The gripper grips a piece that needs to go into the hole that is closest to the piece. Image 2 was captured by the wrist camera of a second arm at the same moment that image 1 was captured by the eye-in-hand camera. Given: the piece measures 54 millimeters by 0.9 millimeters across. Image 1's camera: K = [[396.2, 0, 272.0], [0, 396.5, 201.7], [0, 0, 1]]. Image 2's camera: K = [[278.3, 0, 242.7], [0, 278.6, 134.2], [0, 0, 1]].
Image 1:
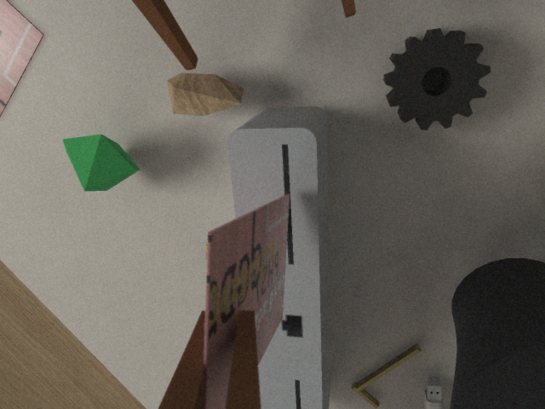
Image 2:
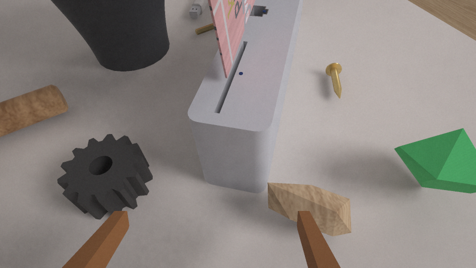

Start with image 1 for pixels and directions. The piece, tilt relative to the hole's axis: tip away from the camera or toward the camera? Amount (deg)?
14° away

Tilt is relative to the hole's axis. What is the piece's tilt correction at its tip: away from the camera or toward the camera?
The tip needs 14° toward the camera.

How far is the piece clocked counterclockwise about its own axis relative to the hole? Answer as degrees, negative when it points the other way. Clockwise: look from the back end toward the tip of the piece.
-3

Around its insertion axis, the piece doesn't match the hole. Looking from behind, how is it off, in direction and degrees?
Clockwise by 3°

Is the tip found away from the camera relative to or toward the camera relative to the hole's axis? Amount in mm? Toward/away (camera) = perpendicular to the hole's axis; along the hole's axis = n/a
17.2 mm away

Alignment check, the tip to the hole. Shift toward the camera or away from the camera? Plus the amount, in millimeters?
17.2 mm toward

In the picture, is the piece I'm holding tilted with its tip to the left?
No
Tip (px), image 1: (285, 257)
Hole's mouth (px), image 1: (288, 208)
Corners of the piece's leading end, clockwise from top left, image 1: (287, 196), (289, 197), (282, 314), (280, 314)
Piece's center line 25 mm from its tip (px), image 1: (271, 274)
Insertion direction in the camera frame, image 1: [0.21, -0.37, 0.90]
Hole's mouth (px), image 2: (232, 72)
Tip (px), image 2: (242, 34)
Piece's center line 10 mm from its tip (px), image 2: (240, 19)
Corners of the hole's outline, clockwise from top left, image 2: (243, 41), (247, 41), (219, 113), (214, 112)
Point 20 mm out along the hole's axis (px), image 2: (230, 35)
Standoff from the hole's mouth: 9.7 mm
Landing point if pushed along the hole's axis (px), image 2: (242, 51)
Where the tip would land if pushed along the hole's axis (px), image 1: (289, 246)
